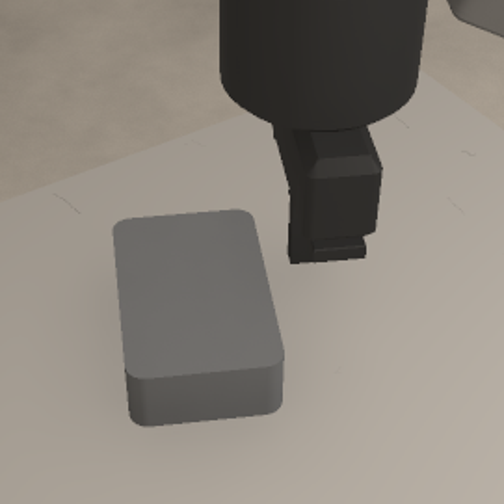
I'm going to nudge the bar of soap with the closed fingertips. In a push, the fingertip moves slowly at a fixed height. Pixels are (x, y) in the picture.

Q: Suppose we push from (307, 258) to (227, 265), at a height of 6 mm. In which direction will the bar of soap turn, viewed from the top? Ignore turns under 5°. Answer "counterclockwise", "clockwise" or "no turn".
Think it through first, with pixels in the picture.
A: In the picture, it goes mostly left.
The center of mass is at (194, 311). Projected to the push's height, it's at (194, 323).
The push's line passes above the center of mass.
Pushing left, above the center of mass, turns it counterclockwise.
Answer: counterclockwise
